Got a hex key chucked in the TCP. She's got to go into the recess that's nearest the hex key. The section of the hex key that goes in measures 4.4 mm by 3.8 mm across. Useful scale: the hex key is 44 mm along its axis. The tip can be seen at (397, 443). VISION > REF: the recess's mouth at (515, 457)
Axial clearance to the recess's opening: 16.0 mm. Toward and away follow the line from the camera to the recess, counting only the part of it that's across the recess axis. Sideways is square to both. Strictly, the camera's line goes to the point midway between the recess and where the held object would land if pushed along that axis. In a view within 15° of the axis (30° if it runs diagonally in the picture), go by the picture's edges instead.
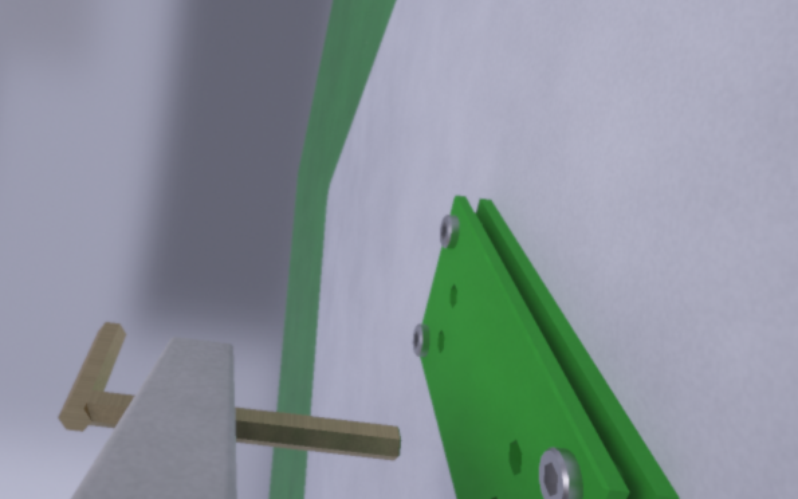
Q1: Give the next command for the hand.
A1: It's lined up and straight, so push it straight in.
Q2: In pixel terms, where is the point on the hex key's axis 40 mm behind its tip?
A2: (97, 408)
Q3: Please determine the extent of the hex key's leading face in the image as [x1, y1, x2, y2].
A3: [394, 426, 401, 460]
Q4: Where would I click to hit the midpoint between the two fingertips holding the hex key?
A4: (198, 383)
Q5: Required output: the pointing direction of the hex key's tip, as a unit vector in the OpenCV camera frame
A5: [0.99, 0.13, 0.03]
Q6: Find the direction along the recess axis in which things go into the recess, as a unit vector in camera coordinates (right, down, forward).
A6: [0.99, 0.13, 0.03]
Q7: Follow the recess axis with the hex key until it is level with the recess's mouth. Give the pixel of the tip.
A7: (515, 457)
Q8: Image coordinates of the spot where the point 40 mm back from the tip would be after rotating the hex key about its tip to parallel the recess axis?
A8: (97, 408)
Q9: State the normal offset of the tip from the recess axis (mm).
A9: 0.0 mm
